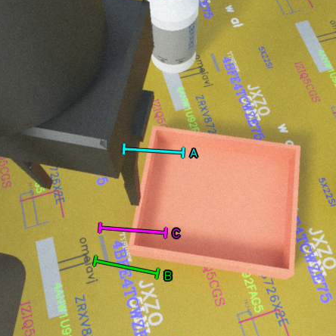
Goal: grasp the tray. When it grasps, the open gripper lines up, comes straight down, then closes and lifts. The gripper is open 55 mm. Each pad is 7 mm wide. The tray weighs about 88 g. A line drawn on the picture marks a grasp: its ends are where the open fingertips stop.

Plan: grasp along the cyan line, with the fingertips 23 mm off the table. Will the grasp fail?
No
